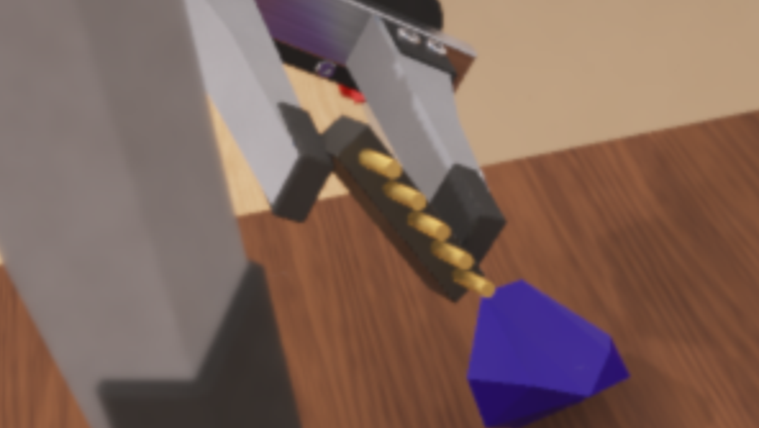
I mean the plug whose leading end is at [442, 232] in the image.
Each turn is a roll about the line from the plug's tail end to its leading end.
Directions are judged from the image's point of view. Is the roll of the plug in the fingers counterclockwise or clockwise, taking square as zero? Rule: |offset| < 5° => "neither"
clockwise

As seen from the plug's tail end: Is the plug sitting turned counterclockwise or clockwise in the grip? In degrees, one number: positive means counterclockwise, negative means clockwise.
+31

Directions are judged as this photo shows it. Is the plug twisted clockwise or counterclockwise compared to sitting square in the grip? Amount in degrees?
clockwise, 31°

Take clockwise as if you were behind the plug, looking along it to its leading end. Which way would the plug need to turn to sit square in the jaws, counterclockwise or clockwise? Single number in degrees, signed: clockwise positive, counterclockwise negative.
+31
